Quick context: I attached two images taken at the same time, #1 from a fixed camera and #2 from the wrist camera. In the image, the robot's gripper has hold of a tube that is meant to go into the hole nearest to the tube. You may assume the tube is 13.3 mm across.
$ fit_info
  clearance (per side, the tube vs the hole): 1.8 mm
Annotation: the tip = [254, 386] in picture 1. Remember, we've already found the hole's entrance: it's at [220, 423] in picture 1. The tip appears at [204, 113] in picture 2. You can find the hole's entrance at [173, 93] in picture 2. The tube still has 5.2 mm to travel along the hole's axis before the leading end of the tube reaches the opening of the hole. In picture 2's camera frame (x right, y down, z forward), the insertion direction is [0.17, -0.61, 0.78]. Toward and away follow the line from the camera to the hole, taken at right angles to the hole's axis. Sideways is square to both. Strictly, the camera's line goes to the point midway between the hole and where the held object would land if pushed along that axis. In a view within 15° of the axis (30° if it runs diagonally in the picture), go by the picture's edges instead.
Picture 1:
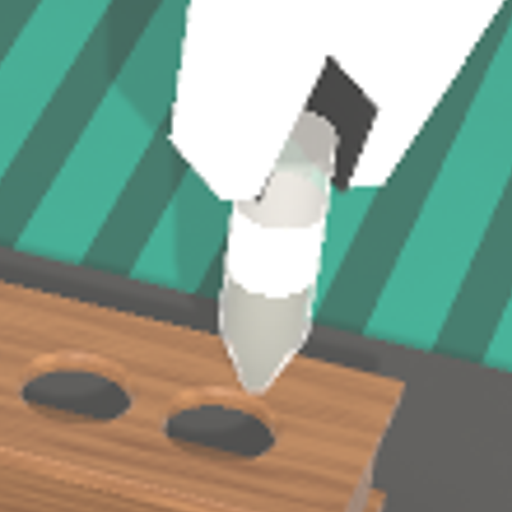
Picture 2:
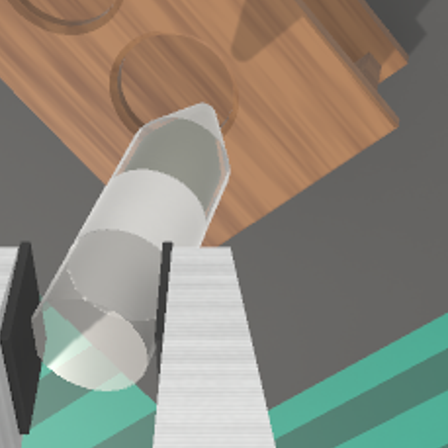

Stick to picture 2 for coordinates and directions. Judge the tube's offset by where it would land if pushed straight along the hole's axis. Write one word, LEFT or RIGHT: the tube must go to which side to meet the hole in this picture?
LEFT
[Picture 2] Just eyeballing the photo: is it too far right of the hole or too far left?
It's too far right.
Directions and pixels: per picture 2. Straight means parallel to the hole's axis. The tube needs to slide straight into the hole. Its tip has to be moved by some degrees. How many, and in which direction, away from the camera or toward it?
6 degrees, away from the camera.
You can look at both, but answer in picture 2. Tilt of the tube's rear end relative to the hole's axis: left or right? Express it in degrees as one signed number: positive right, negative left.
-1
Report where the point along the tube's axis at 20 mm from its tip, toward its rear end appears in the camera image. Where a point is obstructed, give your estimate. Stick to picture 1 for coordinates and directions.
[269, 284]
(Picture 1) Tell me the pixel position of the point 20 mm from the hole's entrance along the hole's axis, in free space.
[235, 313]
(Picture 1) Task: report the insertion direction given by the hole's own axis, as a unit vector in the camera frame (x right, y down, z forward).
[-0.05, 0.75, 0.66]
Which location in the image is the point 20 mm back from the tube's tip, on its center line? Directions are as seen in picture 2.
[162, 197]
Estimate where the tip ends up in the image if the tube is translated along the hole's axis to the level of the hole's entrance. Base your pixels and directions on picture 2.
[211, 96]
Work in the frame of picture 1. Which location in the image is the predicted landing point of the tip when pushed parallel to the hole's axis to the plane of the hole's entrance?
[250, 415]
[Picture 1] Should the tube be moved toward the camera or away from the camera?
toward the camera
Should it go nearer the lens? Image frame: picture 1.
Yes
